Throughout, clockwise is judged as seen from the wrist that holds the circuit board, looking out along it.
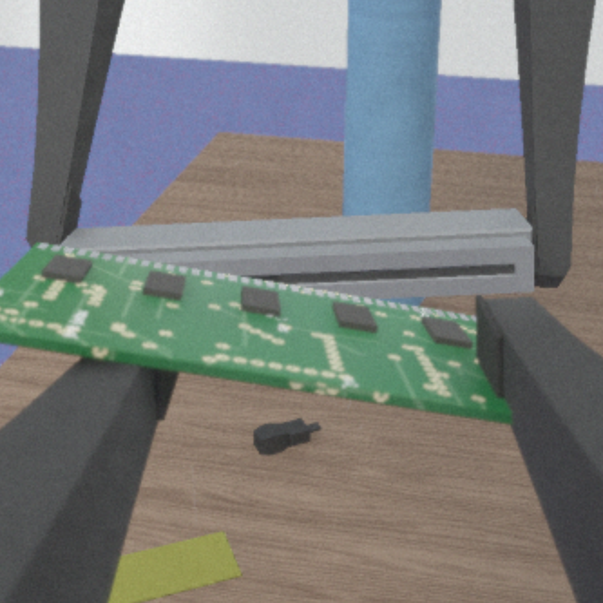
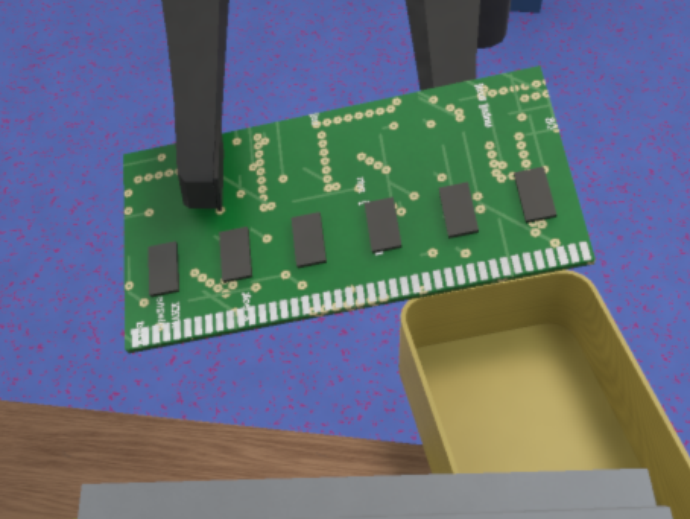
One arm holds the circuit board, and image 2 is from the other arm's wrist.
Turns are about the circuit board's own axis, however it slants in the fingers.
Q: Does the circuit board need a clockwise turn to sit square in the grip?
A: No
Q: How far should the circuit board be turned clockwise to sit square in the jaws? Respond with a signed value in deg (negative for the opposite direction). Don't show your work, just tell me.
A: -13
